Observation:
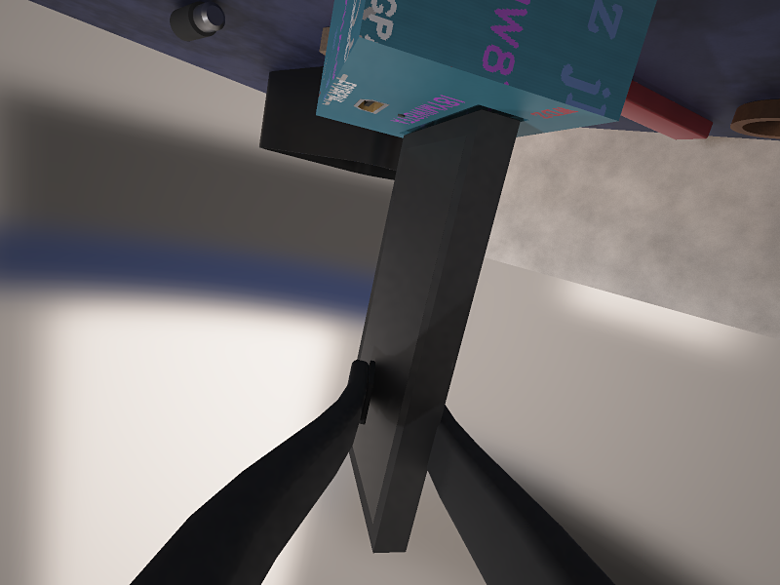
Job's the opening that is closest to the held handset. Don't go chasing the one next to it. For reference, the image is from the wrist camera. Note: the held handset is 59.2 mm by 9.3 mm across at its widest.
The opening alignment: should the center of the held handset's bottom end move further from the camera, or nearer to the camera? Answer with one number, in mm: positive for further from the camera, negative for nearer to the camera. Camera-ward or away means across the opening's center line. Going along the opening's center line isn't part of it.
-0.1
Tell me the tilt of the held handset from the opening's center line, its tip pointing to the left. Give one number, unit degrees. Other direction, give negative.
0
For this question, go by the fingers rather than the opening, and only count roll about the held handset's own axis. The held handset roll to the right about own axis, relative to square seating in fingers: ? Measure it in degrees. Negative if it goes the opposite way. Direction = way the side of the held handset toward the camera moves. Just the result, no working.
14
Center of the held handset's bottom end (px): (449, 129)
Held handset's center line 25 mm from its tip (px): (428, 218)
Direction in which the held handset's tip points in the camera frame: [0.21, -0.95, -0.22]
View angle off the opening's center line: 80 degrees
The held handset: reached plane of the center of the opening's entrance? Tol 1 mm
Yes
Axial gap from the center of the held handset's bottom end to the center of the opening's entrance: 0.2 mm
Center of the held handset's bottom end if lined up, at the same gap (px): (448, 128)
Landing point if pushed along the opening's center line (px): (449, 128)
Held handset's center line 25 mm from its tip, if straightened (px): (428, 218)
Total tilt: 0 degrees
